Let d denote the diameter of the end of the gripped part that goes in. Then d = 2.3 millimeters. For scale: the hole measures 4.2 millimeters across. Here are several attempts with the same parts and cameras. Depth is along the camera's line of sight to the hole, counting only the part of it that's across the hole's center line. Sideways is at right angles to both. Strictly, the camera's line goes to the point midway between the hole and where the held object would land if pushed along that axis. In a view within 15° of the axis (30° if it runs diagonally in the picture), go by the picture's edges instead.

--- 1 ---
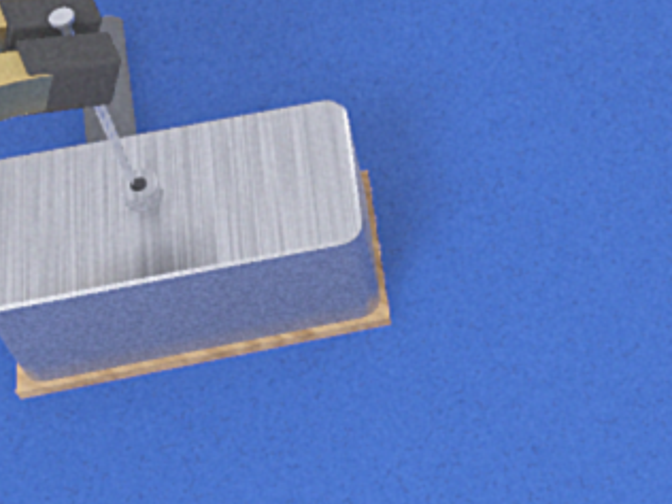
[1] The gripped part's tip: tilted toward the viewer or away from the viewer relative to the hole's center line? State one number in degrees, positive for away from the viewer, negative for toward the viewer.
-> -6.7
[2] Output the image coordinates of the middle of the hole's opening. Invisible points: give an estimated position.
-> (138, 184)
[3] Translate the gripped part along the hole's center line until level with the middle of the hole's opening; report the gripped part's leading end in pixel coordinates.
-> (133, 186)
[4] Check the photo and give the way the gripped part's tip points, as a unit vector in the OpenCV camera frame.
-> [0.06, 0.71, 0.71]

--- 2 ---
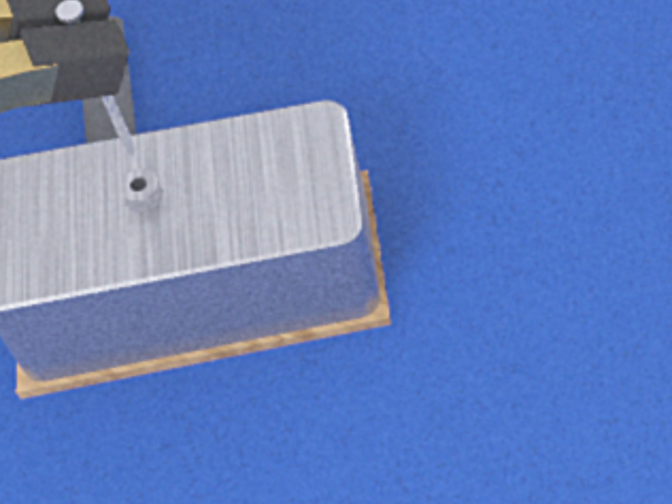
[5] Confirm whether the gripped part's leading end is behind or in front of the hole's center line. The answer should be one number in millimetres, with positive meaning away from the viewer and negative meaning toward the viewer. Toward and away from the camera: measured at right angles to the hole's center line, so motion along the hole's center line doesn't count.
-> 0.0
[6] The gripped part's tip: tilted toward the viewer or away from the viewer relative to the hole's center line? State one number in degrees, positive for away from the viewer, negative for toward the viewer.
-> 2.1
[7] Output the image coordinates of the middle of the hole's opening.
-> (138, 184)
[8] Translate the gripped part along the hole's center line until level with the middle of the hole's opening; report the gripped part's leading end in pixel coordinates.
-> (144, 181)
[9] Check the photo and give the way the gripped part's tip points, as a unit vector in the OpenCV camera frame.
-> [-0.01, 0.60, 0.80]
